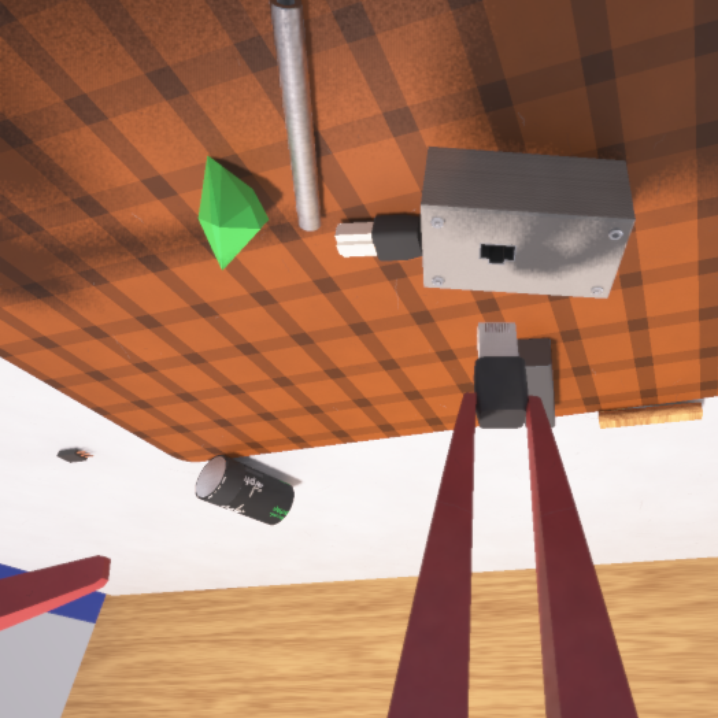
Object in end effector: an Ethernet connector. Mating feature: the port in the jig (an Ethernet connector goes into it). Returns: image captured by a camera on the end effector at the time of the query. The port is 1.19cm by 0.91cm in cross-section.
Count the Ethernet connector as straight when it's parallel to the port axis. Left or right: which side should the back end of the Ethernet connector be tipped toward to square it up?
Left
